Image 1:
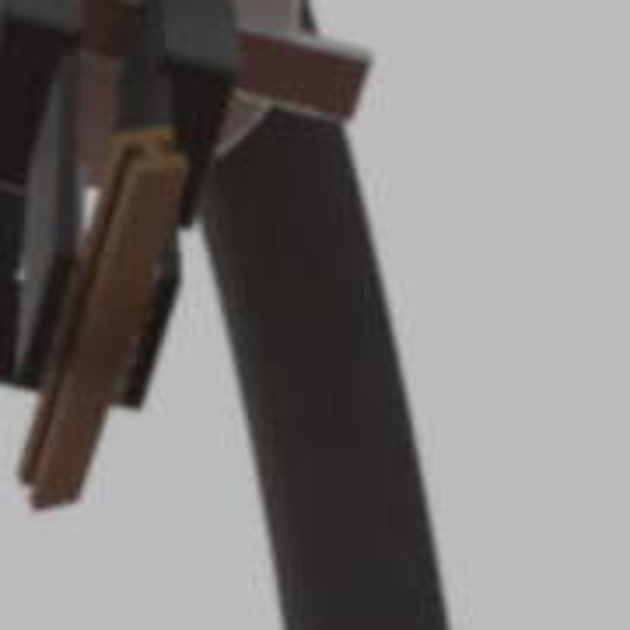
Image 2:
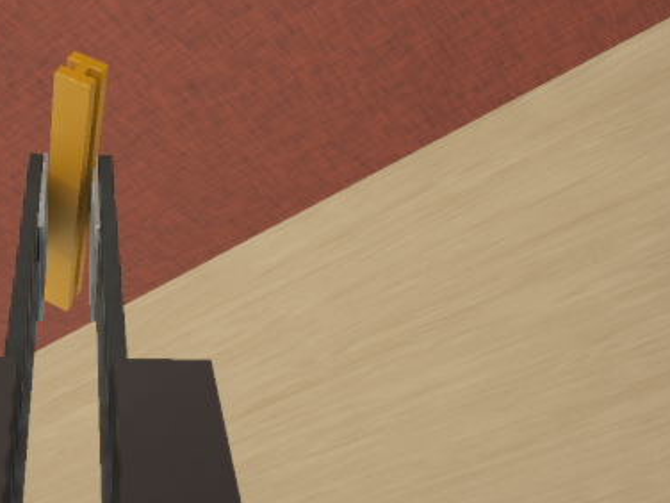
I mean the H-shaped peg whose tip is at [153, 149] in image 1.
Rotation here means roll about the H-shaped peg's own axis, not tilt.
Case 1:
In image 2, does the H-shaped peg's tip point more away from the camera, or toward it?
Away

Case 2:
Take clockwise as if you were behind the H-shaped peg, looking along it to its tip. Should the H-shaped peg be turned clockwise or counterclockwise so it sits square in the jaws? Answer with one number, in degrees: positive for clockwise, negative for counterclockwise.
-28

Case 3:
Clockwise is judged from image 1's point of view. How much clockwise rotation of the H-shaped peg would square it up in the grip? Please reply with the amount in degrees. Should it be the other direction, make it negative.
+28

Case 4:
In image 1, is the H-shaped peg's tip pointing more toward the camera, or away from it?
Toward
